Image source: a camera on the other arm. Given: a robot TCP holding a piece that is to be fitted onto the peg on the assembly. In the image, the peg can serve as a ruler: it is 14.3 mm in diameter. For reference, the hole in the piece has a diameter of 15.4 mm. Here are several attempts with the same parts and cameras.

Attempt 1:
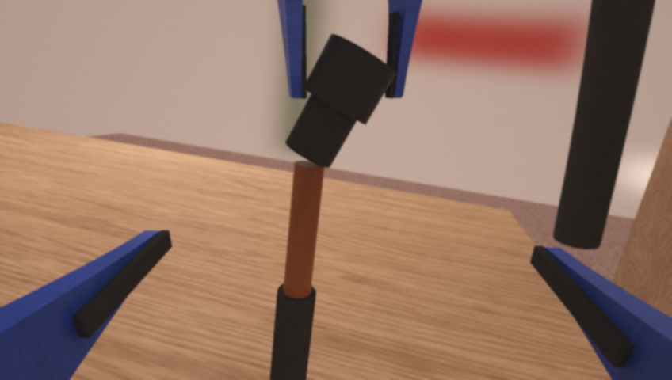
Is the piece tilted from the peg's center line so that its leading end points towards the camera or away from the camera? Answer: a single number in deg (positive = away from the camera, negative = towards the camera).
2

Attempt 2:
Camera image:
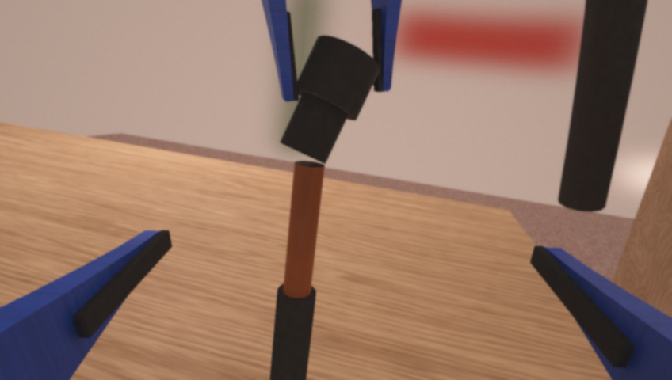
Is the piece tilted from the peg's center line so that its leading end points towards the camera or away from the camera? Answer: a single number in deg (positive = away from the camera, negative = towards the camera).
-11

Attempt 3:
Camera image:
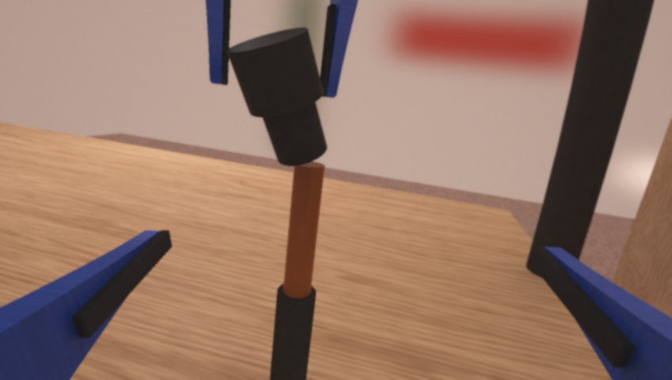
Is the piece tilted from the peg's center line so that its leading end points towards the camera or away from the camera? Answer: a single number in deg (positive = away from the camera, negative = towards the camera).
17

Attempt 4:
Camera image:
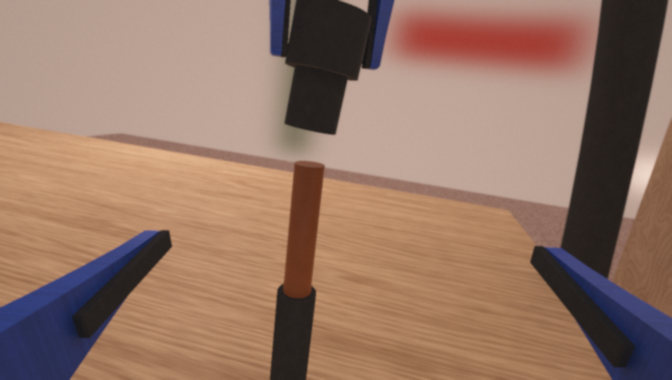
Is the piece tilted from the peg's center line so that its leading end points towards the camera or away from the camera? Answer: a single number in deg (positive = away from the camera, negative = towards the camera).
-2

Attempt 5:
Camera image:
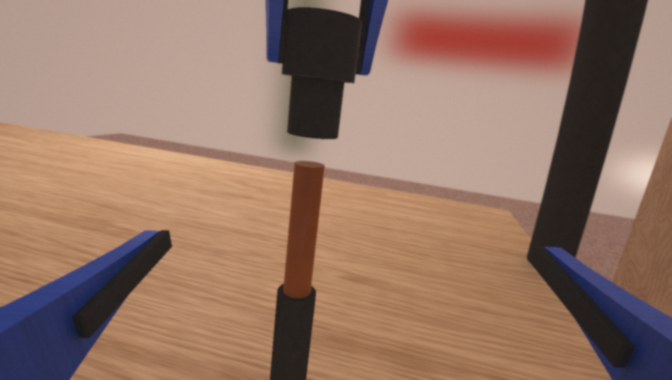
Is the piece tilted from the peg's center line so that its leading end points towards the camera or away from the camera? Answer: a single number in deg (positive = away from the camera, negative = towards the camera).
0

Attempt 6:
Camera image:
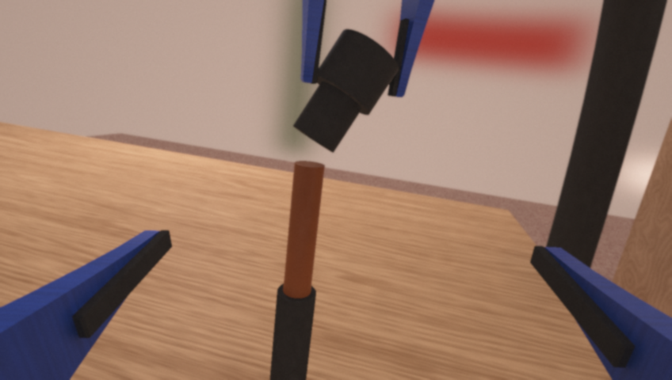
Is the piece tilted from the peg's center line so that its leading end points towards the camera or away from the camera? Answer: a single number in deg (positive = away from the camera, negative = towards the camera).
-9

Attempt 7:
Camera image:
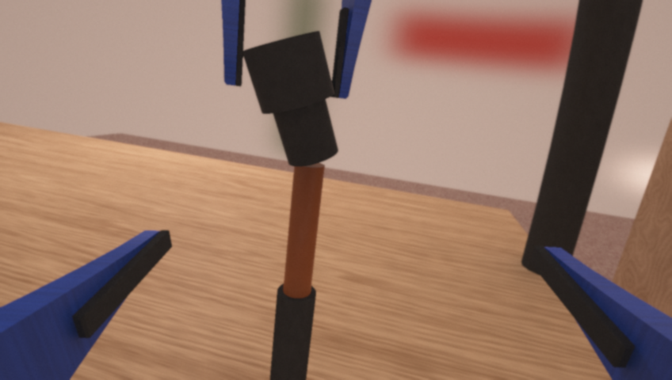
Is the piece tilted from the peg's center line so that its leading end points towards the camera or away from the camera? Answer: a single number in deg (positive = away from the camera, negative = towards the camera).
7

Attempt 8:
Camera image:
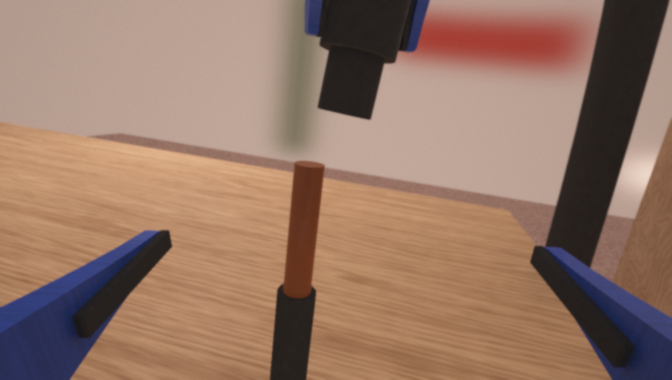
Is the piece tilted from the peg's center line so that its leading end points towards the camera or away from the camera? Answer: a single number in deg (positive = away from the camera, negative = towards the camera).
-2
